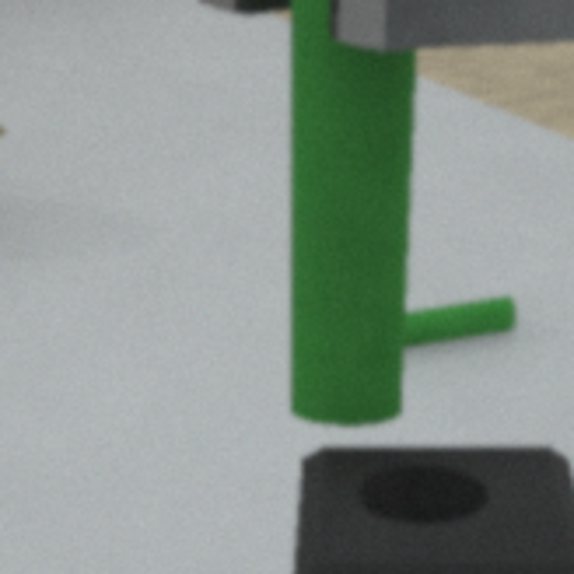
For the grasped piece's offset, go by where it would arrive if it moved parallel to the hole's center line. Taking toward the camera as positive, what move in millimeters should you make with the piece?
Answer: 7 mm
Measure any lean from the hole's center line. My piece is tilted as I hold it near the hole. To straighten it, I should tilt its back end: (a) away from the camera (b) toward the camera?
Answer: b
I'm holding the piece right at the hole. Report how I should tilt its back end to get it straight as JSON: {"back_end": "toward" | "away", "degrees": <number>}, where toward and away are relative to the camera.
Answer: {"back_end": "toward", "degrees": 7.5}
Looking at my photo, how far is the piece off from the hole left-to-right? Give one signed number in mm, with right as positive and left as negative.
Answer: -6 mm
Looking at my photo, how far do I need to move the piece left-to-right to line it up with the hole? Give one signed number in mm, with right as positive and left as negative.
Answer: +6 mm
